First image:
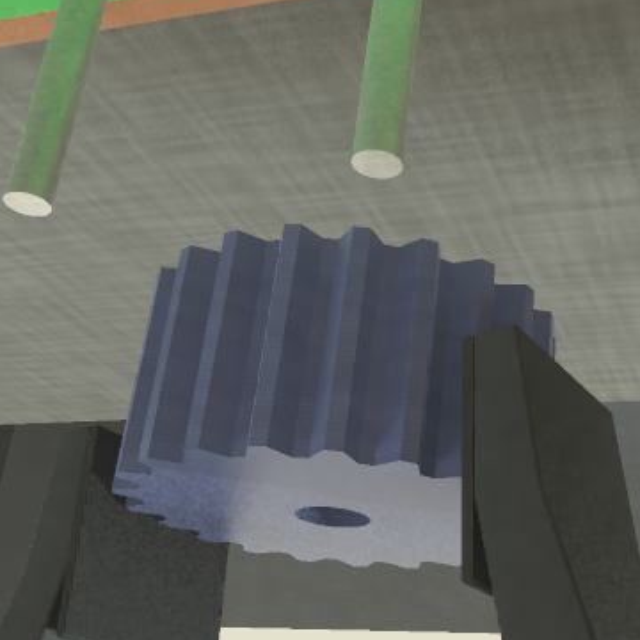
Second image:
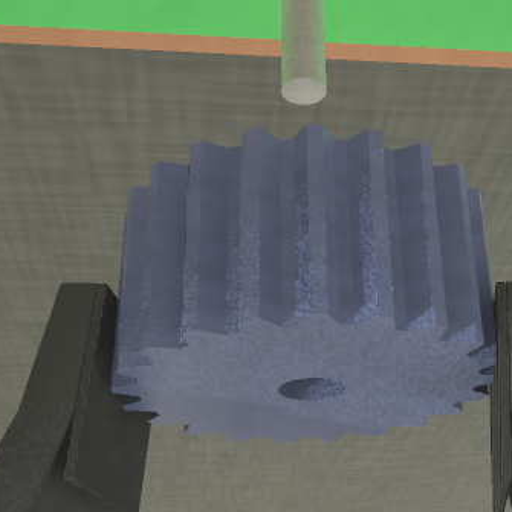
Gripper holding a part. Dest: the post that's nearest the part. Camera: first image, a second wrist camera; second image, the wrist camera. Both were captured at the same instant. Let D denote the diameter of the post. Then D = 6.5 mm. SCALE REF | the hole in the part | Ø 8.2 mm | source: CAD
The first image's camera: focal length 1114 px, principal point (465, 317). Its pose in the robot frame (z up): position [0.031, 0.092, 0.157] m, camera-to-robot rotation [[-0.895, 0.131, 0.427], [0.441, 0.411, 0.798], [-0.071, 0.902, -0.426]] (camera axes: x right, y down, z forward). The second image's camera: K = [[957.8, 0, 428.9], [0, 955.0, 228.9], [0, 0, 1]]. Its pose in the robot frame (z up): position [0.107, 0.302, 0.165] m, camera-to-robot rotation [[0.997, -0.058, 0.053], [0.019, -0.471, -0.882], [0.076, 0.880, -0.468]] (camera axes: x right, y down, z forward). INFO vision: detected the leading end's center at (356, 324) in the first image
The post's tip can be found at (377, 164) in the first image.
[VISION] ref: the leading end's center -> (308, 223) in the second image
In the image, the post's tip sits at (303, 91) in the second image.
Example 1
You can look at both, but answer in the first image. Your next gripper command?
It's lined up and straight, so slide it straight on.
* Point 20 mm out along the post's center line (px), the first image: (359, 309)
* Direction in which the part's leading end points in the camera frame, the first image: [0.07, -0.90, 0.43]
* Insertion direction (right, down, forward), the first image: [0.07, -0.90, 0.43]
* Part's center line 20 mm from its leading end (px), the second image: (311, 366)
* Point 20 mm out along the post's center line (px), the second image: (306, 212)
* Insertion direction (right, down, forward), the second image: [-0.08, -0.88, 0.47]
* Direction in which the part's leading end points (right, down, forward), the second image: [-0.08, -0.88, 0.47]
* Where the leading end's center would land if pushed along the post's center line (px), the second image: (305, 89)
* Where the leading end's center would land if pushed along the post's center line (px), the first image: (376, 166)
